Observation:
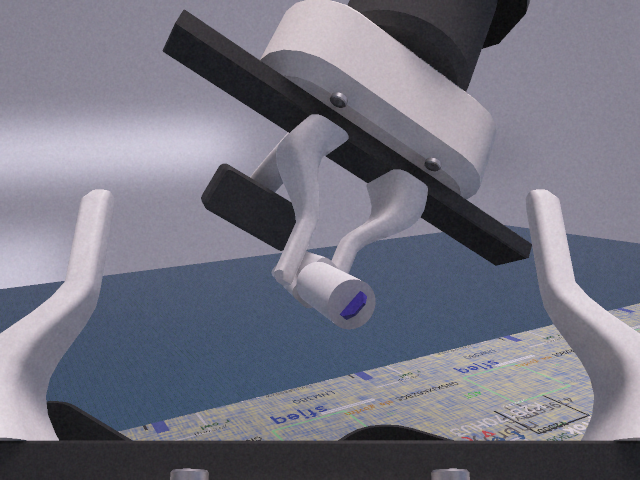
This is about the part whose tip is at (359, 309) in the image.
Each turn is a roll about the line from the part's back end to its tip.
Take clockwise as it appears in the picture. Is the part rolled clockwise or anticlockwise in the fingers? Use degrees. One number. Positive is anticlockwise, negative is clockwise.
-12.8
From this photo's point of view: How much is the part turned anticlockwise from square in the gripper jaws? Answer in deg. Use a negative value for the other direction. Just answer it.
-12.8
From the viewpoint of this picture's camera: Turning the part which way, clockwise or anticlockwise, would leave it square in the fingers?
Anticlockwise
